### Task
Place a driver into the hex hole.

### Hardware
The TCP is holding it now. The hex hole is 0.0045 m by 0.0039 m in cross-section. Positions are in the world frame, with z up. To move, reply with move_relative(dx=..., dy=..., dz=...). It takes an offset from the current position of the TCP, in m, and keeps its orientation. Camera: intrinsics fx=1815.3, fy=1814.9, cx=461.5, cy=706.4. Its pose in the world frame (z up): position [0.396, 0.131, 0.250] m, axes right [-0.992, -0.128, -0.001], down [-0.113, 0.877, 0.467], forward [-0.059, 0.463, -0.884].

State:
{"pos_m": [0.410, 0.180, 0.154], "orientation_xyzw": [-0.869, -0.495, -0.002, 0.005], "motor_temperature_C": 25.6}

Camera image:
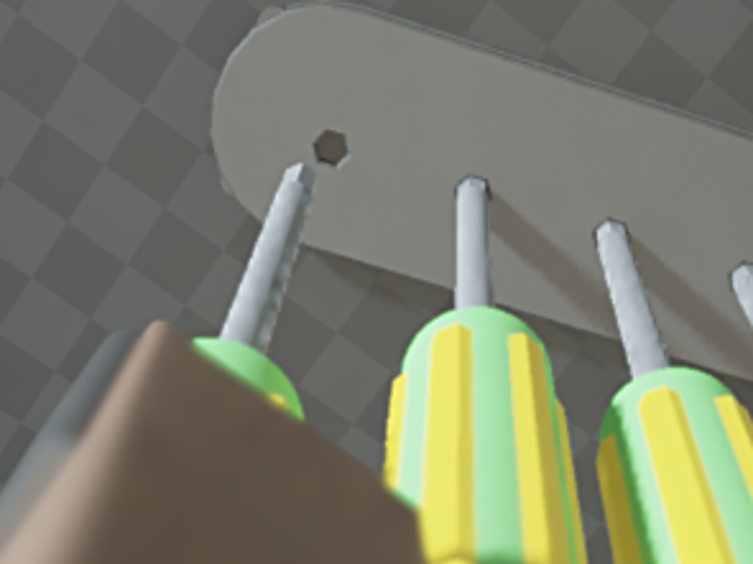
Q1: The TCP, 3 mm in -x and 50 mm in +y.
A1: move_relative(dx=-0.003, dy=0.050, dz=0.000)

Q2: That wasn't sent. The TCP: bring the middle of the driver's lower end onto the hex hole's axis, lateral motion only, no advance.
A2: move_relative(dx=-0.002, dy=0.000, dz=0.000)
